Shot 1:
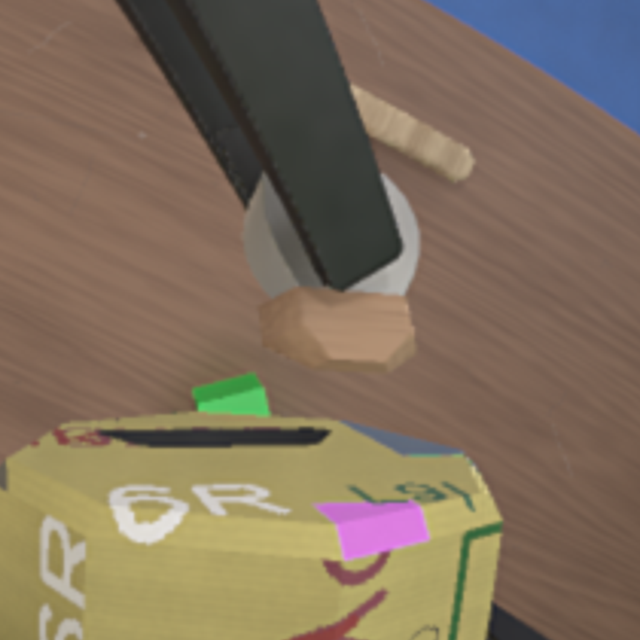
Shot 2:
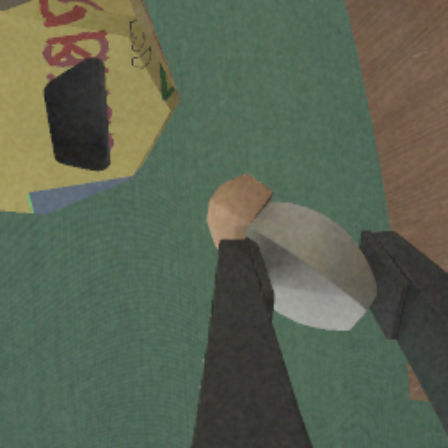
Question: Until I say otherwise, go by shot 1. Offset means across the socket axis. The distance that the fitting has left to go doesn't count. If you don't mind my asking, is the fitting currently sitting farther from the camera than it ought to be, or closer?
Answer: farther
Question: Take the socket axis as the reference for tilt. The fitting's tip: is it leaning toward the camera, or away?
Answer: toward
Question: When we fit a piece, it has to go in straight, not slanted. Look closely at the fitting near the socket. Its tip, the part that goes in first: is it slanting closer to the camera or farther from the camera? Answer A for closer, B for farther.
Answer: A
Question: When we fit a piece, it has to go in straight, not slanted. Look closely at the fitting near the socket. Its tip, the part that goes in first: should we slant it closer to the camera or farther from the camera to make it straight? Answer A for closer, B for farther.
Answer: B
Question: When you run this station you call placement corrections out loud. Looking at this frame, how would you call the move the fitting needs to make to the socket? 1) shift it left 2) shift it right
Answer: 1
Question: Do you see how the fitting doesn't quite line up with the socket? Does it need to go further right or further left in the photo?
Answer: It needs to go further left.
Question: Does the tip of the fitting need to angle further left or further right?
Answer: Further left
